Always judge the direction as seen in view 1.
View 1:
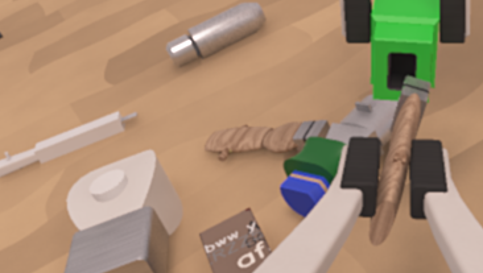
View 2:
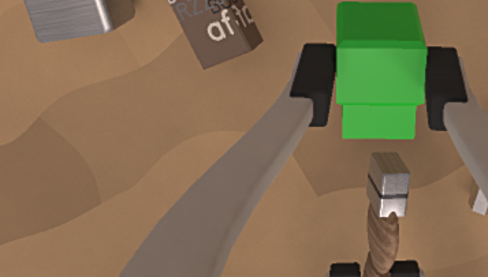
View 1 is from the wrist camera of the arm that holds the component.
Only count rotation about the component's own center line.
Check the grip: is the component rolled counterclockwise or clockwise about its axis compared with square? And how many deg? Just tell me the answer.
13 degrees clockwise
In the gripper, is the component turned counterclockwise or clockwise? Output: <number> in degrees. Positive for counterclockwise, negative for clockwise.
-13
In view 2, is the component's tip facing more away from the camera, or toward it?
Toward
